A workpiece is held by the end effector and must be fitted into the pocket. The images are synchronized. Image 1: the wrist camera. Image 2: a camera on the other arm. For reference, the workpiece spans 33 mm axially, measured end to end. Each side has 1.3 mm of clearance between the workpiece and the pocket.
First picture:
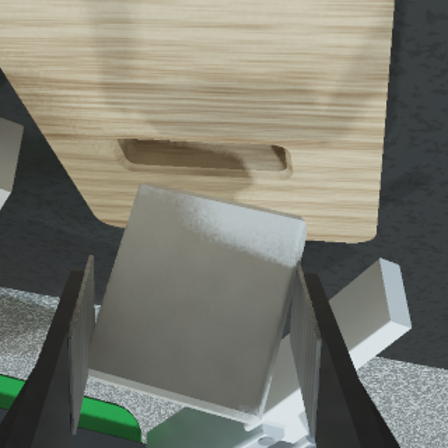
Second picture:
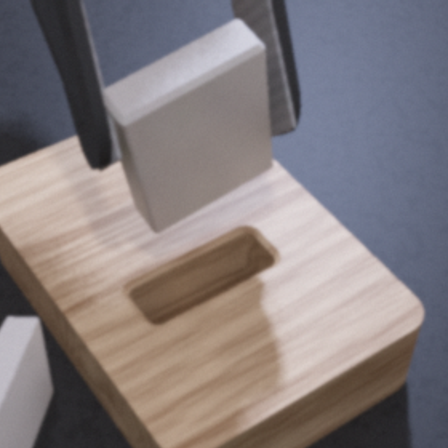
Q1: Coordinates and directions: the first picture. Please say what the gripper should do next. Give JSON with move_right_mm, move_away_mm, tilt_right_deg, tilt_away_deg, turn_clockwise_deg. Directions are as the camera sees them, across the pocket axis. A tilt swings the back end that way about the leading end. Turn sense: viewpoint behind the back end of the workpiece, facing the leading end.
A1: {"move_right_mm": -5.0, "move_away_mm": 10.0, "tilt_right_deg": 8, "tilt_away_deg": -7, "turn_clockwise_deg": -2}
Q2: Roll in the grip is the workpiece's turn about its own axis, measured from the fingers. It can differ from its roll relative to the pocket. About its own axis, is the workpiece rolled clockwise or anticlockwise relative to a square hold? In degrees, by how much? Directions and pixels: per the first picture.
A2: anticlockwise, 9.6°
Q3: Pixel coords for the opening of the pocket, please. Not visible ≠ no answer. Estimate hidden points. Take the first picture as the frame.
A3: (201, 159)
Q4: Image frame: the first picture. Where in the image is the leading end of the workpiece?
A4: (224, 205)
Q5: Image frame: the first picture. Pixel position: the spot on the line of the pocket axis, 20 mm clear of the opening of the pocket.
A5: (186, 261)
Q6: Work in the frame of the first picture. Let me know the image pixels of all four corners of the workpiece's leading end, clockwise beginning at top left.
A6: (146, 181), (300, 215), (302, 228), (154, 195)
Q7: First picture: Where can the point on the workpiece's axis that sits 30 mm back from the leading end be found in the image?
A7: (174, 383)
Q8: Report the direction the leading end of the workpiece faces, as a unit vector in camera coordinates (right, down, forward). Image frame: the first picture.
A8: [0.27, -0.91, 0.31]
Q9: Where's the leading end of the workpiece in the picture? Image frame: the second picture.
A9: (205, 188)
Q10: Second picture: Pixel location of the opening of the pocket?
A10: (203, 273)
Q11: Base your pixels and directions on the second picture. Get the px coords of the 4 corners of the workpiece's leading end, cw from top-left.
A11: (140, 209), (250, 146), (268, 168), (158, 232)
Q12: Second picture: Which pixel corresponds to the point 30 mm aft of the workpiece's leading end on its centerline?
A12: (183, 78)
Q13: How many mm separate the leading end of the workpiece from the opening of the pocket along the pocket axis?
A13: 12.8 mm
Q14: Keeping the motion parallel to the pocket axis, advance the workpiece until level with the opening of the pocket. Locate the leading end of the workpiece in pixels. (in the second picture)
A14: (207, 233)
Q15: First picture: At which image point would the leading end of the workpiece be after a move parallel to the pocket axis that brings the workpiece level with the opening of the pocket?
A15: (233, 137)
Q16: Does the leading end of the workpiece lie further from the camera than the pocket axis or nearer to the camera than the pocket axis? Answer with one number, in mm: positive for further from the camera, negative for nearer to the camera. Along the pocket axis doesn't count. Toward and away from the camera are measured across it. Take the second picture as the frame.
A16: 11.1
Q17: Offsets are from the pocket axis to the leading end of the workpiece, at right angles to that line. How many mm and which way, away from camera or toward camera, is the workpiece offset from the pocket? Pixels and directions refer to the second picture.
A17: 11.1 mm away from the camera.
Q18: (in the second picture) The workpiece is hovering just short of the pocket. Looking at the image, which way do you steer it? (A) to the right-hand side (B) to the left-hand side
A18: B
